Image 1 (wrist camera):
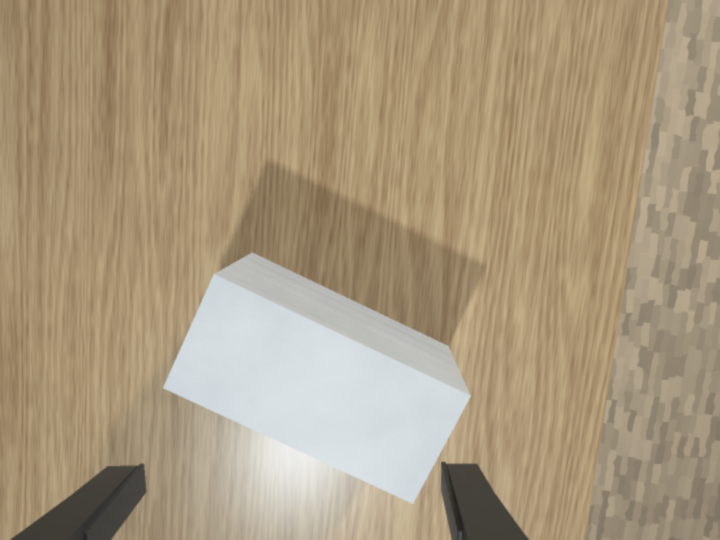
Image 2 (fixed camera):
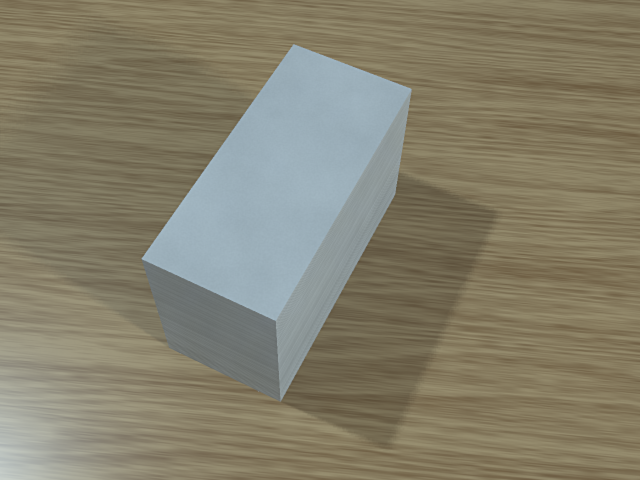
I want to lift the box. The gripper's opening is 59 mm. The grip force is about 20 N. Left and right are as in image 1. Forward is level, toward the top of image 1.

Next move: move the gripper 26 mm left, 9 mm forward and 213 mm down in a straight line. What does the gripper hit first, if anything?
The box
